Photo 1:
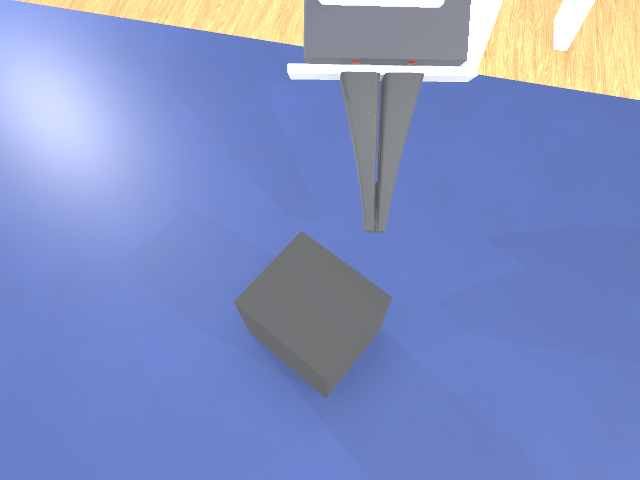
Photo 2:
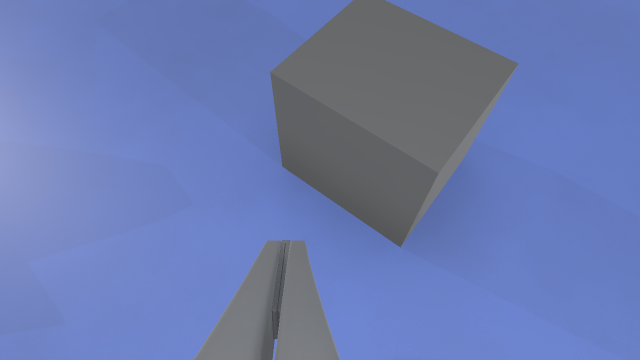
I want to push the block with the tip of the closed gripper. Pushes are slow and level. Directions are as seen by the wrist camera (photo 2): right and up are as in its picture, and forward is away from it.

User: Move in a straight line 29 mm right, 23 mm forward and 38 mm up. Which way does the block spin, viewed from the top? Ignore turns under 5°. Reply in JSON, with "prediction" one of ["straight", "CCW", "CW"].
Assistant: {"prediction": "straight"}

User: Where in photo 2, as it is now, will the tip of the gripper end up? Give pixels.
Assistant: (362, 148)

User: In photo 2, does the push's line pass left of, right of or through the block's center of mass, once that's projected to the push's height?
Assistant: Through it

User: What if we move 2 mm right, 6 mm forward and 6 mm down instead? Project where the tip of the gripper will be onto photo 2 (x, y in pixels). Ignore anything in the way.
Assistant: (293, 264)

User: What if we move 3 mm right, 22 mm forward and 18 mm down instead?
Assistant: (299, 286)

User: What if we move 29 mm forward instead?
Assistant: (292, 239)

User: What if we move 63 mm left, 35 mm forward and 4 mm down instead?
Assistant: (146, 247)

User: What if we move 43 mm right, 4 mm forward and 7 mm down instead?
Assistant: (408, 271)

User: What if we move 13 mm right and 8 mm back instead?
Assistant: (325, 256)

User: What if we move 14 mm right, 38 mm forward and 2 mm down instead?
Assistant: (326, 241)
